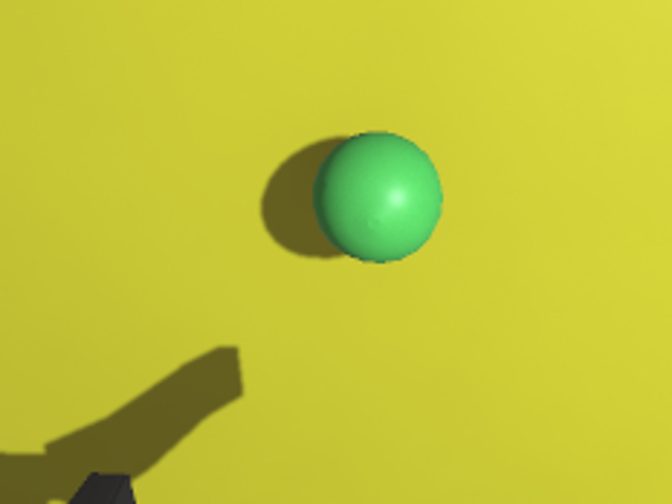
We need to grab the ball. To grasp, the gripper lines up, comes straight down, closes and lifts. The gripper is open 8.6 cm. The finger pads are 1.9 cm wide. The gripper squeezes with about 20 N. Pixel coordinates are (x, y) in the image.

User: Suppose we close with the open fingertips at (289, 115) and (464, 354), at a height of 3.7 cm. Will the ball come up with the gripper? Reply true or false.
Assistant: false
